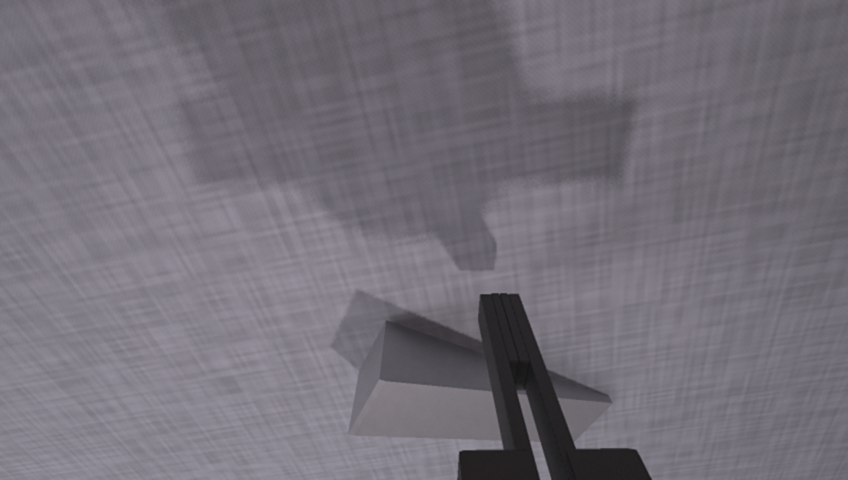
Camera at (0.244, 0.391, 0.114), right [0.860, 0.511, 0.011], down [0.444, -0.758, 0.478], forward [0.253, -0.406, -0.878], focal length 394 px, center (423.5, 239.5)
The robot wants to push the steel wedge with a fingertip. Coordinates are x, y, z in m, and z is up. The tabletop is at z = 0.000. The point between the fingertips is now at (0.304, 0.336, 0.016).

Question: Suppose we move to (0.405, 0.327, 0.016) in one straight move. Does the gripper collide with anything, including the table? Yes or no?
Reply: No

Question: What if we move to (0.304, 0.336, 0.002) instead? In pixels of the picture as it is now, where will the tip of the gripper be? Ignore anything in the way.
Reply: (490, 281)

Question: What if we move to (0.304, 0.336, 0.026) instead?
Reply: (504, 329)

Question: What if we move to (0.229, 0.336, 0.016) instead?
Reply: (269, 192)

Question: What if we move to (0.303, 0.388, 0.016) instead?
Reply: (609, 167)

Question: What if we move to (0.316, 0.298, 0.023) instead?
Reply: (464, 411)
